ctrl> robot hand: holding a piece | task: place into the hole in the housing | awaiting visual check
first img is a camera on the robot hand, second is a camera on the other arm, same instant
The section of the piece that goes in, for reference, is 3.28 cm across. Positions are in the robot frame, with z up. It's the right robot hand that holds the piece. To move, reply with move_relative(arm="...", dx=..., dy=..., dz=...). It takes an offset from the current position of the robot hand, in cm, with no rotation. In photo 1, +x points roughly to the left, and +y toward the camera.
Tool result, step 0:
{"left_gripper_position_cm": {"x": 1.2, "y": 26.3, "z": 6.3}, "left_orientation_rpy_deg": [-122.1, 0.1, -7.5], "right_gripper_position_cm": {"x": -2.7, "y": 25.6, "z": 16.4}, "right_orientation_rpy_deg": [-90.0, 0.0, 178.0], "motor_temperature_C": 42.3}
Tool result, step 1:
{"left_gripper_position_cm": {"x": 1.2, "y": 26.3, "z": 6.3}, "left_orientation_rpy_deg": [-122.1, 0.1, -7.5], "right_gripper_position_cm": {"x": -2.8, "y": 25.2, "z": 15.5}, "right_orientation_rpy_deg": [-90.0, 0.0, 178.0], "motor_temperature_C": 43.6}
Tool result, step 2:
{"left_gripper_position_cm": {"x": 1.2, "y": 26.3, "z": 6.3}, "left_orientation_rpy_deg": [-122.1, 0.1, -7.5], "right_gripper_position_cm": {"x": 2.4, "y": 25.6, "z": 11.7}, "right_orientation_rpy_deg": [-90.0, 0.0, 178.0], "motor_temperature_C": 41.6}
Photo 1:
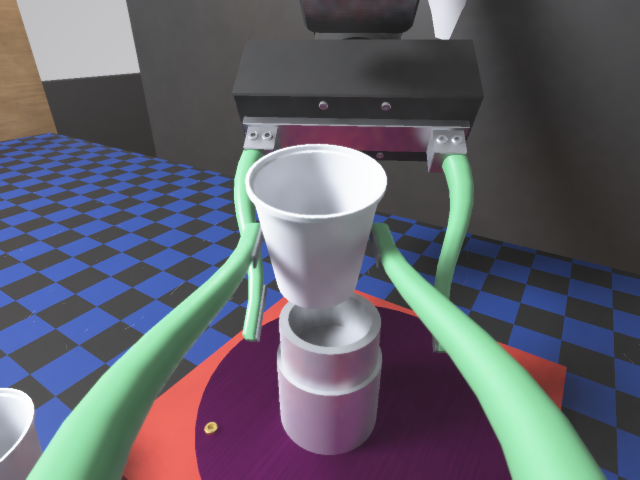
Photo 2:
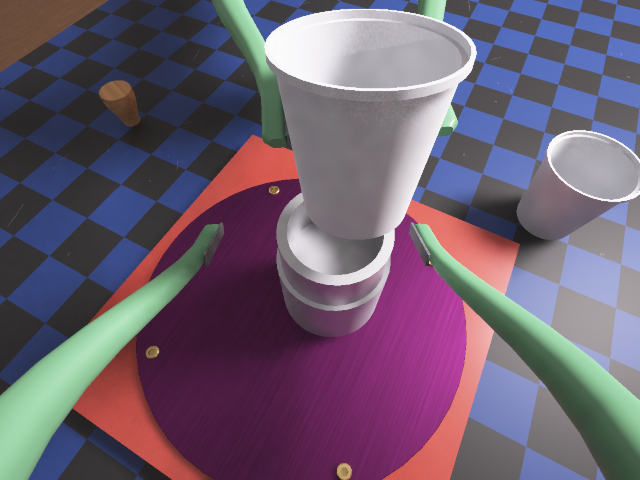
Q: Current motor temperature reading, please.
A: 41.6 C
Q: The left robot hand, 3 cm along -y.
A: move_relative(arm="left", dx=0.0, dy=-3.0, dz=0.0)
